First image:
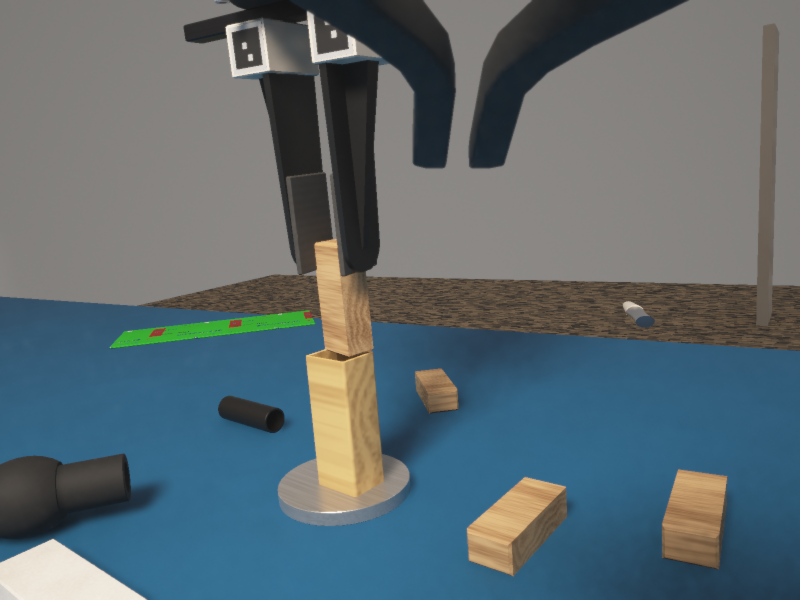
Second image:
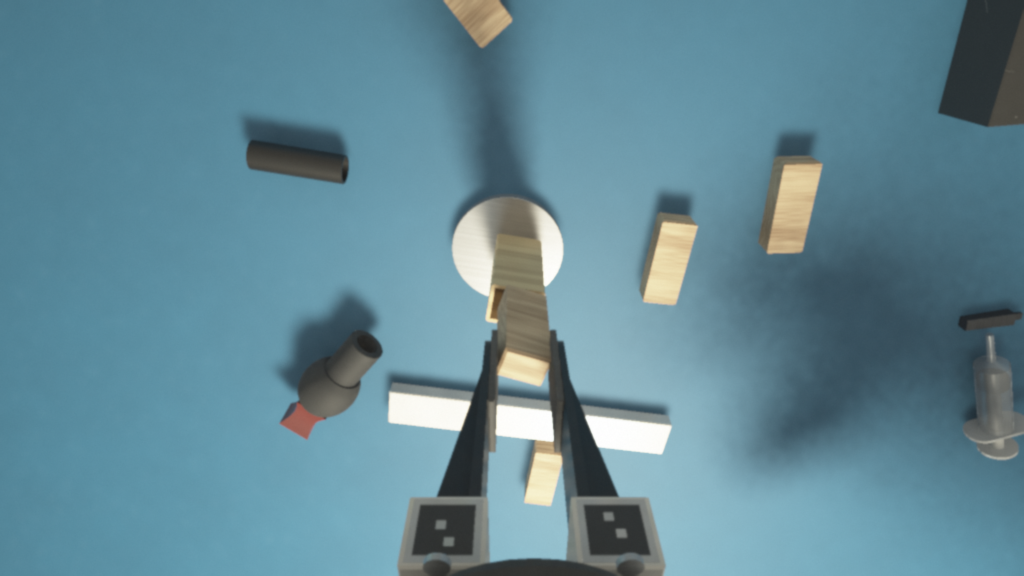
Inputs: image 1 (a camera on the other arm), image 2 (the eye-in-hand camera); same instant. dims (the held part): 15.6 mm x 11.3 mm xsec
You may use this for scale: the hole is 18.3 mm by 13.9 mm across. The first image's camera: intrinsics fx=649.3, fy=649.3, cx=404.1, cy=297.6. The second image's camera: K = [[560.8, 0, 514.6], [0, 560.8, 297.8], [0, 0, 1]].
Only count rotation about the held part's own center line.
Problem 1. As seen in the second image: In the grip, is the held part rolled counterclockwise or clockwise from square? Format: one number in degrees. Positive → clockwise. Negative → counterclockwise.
19

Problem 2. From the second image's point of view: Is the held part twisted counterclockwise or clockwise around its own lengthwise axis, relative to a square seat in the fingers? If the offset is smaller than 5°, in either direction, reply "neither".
Clockwise

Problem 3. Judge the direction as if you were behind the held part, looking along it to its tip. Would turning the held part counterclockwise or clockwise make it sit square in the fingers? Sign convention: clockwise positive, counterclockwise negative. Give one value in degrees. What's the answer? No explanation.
-19
